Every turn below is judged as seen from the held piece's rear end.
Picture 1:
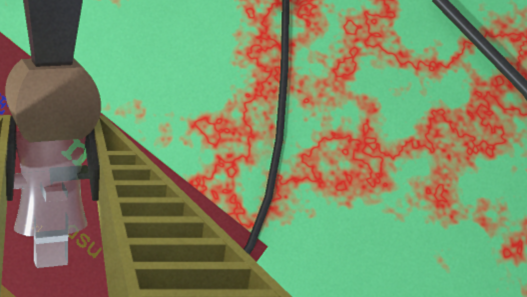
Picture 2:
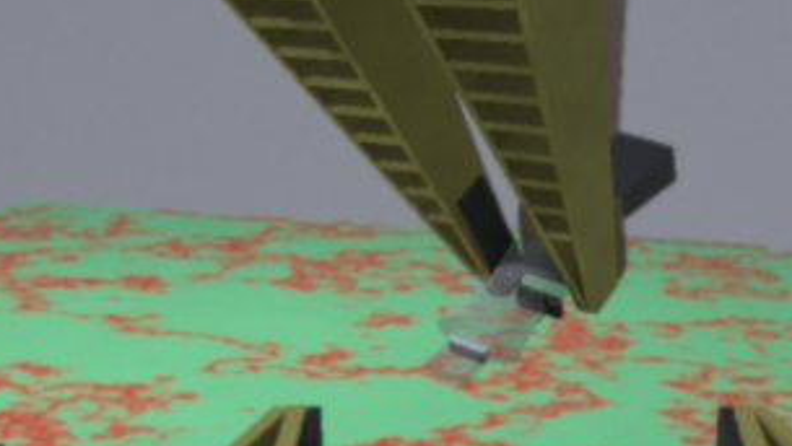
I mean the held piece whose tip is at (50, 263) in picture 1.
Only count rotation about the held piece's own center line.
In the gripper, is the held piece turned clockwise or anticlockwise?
anticlockwise

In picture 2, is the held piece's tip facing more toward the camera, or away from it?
toward
